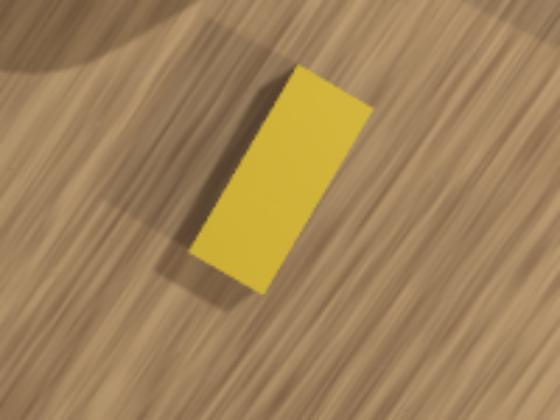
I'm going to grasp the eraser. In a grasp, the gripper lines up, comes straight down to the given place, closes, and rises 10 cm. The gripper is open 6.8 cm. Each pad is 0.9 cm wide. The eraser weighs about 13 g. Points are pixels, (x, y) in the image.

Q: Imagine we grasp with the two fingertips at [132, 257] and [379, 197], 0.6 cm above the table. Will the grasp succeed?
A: Yes.
